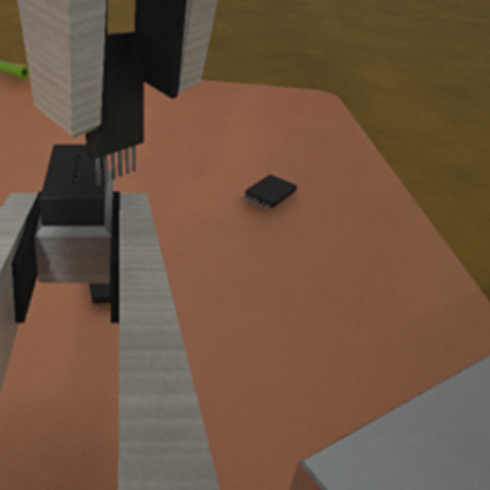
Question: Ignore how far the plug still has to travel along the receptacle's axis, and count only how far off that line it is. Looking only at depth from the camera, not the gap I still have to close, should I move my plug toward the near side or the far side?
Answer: Toward the far side.
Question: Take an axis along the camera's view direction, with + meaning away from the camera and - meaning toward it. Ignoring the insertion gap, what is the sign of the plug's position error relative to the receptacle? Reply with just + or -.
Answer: -
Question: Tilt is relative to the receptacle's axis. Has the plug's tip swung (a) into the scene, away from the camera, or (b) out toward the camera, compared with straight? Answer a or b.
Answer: b
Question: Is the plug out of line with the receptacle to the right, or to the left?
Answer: right
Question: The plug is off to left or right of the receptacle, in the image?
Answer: Right
